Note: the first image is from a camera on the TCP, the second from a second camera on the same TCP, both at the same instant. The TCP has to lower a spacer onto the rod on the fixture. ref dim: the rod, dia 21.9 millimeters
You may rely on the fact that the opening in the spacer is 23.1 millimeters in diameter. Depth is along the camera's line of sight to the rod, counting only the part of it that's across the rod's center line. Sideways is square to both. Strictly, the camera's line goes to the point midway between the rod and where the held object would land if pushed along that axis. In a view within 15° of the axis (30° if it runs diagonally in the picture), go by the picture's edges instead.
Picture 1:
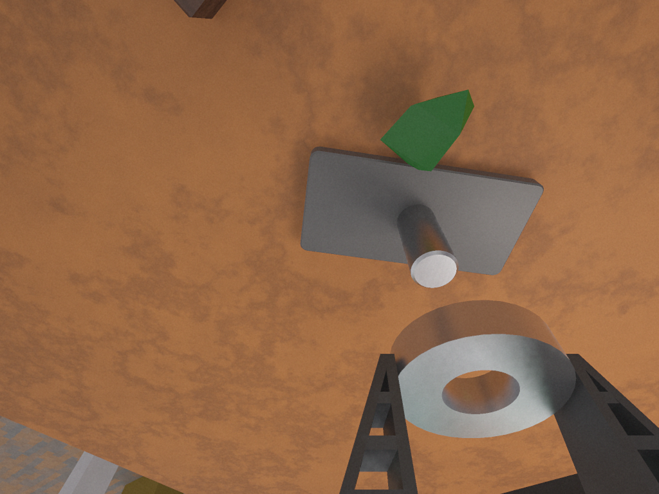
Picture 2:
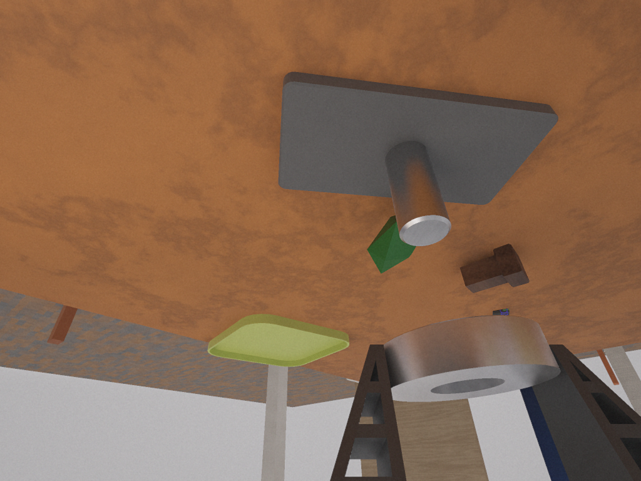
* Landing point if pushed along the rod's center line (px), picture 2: (425, 233)
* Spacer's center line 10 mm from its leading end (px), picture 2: (463, 375)
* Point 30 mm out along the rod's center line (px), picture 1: (453, 318)
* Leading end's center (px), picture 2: (454, 344)
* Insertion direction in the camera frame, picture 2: [-0.03, -0.82, 0.57]
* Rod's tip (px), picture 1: (435, 271)
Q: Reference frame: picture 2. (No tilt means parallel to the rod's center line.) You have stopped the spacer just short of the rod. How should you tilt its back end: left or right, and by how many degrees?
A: Left, 2°
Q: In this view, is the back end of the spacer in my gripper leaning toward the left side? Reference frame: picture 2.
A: No
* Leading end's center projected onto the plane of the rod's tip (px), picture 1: (435, 272)
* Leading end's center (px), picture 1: (467, 357)
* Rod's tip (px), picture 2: (425, 233)
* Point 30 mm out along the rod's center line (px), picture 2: (441, 297)
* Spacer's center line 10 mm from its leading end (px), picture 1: (476, 383)
